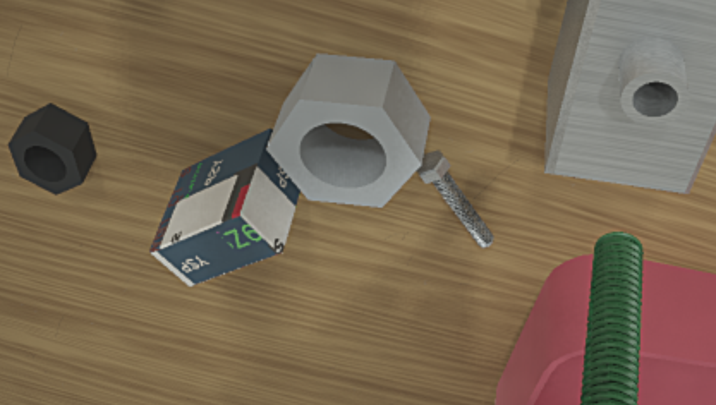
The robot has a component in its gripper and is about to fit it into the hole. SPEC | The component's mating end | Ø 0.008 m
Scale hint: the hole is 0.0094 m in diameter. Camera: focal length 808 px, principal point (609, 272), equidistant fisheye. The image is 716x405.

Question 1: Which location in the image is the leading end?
(618, 247)
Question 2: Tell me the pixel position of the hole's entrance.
(655, 99)
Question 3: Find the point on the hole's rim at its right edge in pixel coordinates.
(678, 98)
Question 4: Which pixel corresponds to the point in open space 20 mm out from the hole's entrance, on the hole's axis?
(662, 167)
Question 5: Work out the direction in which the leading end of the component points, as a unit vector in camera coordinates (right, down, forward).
[0.05, -0.73, 0.68]
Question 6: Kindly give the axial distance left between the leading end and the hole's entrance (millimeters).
45.0 mm
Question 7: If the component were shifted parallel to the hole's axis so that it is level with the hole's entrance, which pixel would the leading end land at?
(610, 73)
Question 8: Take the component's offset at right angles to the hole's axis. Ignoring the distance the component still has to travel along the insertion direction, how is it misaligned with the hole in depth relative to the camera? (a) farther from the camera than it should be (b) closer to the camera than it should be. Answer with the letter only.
b
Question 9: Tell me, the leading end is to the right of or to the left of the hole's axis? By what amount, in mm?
left, 8.6 mm
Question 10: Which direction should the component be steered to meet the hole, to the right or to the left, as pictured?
It should be steered to the right.
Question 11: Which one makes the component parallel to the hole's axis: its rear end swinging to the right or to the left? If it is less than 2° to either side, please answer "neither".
right
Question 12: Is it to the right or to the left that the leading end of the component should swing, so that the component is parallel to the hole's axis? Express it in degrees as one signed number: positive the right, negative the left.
-4
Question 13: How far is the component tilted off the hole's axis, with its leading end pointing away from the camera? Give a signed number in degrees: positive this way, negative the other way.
5
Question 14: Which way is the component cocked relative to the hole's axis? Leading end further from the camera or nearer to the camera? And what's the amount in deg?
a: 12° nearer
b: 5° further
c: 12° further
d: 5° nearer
b
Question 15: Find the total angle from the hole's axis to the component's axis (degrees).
6°
